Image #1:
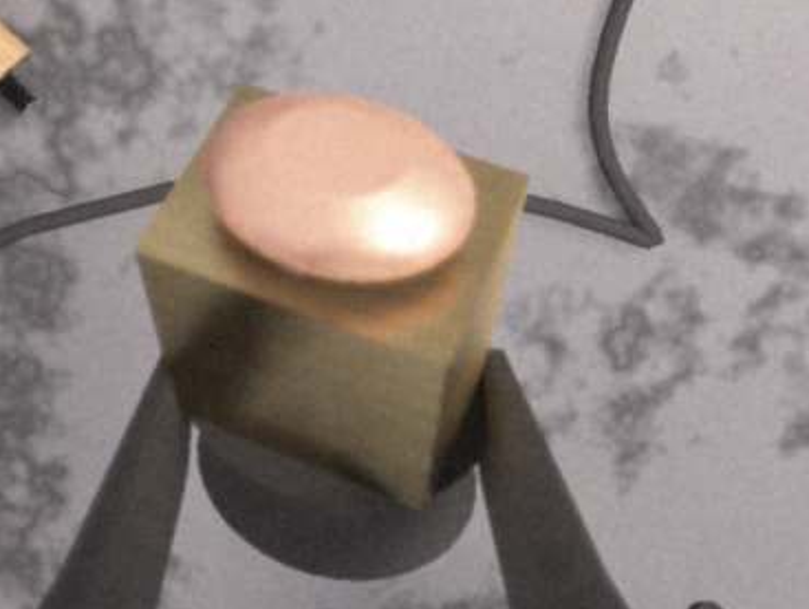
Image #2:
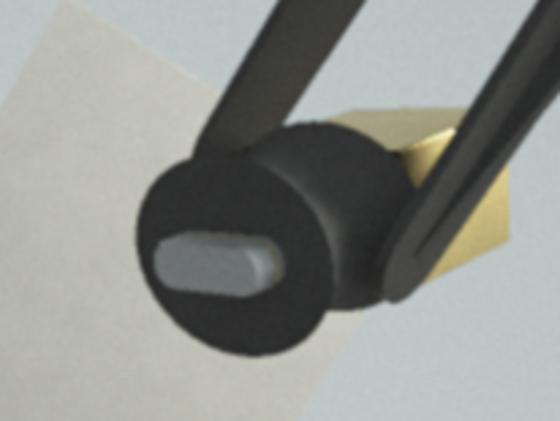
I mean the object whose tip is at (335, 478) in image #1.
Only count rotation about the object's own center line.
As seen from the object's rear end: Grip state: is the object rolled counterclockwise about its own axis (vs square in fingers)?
no

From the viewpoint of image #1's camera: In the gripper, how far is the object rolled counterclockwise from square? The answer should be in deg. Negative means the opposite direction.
-23.4

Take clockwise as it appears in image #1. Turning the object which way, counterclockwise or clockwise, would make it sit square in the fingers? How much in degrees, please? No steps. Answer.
23.4° counterclockwise

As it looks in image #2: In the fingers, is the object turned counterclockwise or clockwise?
counterclockwise
